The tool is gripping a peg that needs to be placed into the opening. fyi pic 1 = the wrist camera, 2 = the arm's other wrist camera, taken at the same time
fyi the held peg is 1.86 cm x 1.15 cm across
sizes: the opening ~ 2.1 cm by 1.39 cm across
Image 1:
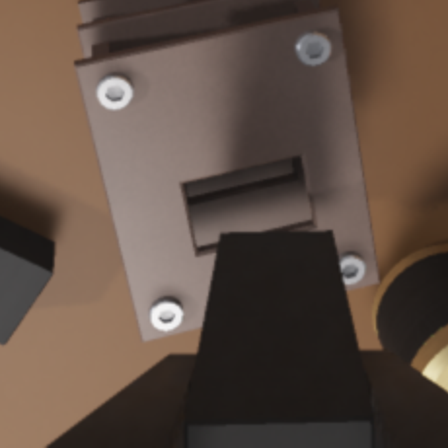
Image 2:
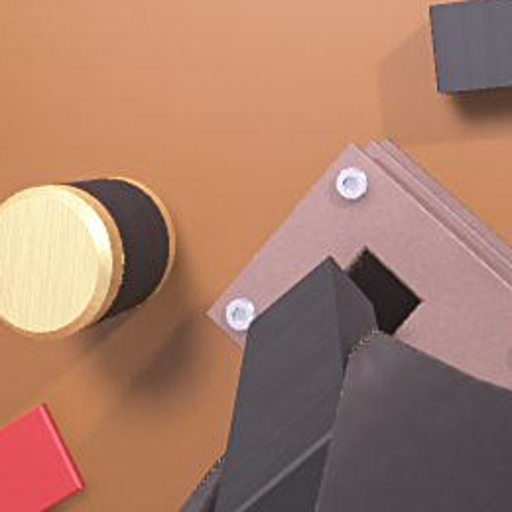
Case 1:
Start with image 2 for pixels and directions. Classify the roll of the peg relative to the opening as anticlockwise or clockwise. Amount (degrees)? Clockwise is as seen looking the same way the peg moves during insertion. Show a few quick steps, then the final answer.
Across its leading end, its midline runs from (272, 345) to (349, 280)
Matched to the opening, that would run from (278, 351) to (343, 274)
So it's rolled about 10° clockwise
Answer: clockwise, 10°
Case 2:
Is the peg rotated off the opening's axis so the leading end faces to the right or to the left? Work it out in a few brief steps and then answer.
Leading end at (310, 313)
50 mm back along its center line: (313, 441)
If it were straight, that would be at (197, 394)
The difference has a component of 110.3 px to the right
At about 7.66 px/mm, that's 110.3 / 7.66 = 14.4 mm
Its rear end leans asin(14.4 / 50) = 17° that way, so its leading end points to the left
Answer: left
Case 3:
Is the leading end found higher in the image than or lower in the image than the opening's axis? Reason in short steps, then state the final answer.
Leading end at (310, 313), opening at (357, 317)
Gap along the axis ≈ 10.3 mm
Pushed straight in, it lands at (326, 301)
Its miss has a component of 13.5 px toward the top of the picture
Scale that way ≈ 5.49 px/mm
Offset = 13.5 / 5.49 = 2.5 mm
Answer: higher
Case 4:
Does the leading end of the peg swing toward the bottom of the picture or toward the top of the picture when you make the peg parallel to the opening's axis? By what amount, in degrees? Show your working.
Leading end at (310, 313)
50 mm back along its center line: (313, 441)
If it were straight, that would be at (197, 394)
The difference has a component of 42.4 px toward the bottom of the picture
At about 8.33 px/mm, that's 42.4 / 8.33 = 5.1 mm
Its rear end leans asin(5.1 / 50) = 6° that way, so its leading end points toward the top of the picture
Answer: down, 6°
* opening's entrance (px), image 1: (250, 205)
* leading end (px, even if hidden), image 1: (277, 265)
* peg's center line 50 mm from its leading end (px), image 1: (279, 398)
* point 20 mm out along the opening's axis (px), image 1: (268, 269)
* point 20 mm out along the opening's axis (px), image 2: (328, 342)
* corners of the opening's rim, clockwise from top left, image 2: (365, 248), (422, 301), (348, 385), (294, 331)
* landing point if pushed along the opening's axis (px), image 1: (267, 233)
